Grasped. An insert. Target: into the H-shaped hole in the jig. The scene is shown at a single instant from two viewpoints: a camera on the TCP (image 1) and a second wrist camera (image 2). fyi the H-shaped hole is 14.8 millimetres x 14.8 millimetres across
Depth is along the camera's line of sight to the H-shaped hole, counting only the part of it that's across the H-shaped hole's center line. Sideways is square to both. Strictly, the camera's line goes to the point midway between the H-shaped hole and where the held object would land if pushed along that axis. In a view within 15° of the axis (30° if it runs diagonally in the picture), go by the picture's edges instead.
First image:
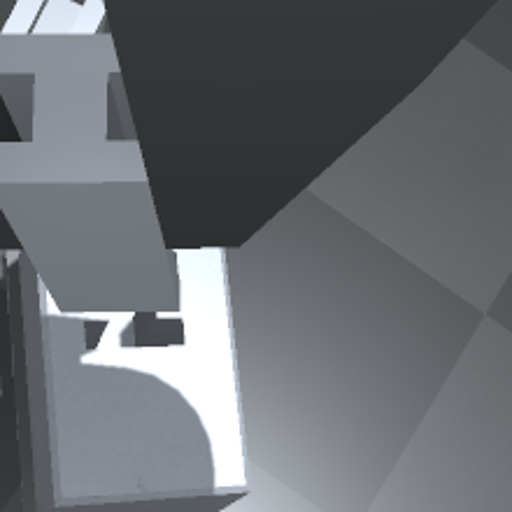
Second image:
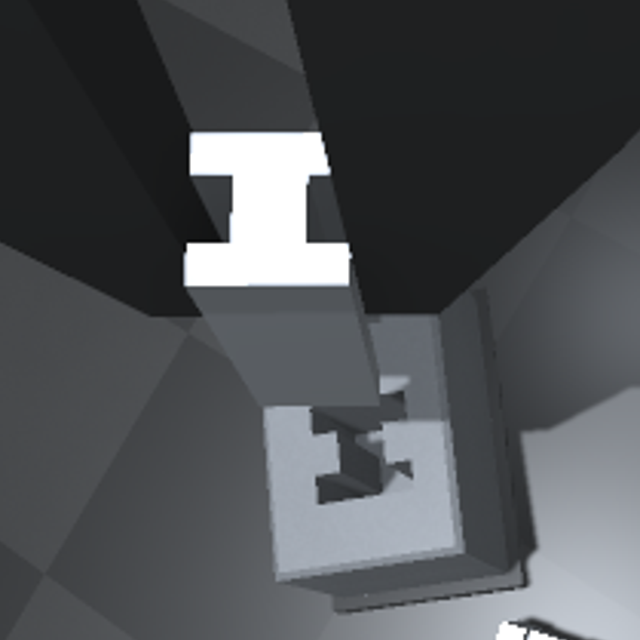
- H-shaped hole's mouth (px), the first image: x=132, y=299
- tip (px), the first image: x=121, y=255
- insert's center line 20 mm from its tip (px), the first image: x=100, y=193
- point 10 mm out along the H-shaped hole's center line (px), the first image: x=143, y=278
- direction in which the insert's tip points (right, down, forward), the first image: [0.00, 0.23, 0.97]
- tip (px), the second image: x=320, y=348
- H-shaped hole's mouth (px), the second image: x=360, y=447
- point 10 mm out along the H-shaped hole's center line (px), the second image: x=337, y=433
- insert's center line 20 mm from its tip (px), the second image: x=299, y=290
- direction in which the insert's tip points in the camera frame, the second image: [0.00, 0.23, 0.97]
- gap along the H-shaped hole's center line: 32.7 mm
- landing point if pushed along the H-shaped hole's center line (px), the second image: x=402, y=410
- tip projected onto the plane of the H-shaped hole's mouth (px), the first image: x=88, y=329
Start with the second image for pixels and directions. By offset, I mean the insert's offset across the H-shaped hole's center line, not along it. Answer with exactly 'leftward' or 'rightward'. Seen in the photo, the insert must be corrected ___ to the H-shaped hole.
leftward
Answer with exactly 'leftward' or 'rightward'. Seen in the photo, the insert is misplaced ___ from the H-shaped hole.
rightward
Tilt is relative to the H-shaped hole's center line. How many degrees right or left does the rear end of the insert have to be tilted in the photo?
14.7° left.
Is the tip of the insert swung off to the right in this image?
No.
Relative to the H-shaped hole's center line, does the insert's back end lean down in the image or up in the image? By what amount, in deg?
1.1 degrees up
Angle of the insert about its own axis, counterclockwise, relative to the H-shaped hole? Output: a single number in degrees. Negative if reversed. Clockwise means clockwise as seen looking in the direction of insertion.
-5.9
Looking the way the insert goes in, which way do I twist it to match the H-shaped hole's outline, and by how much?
Counterclockwise, 5.9°
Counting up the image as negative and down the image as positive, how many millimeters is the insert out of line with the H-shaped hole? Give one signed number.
-5.1 mm
